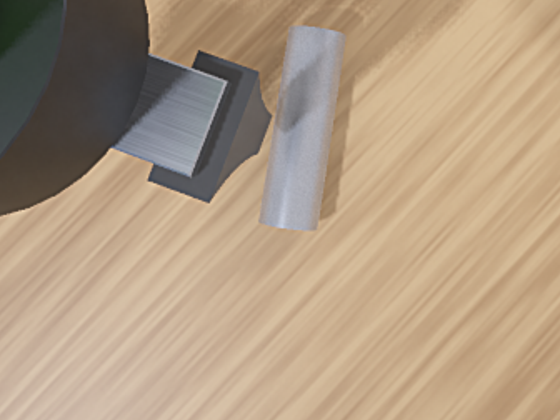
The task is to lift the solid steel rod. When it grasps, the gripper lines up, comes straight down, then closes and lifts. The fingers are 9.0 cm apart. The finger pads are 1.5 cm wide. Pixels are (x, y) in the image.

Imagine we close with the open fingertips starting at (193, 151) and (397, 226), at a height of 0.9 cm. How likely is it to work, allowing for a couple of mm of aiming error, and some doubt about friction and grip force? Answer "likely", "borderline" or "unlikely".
likely
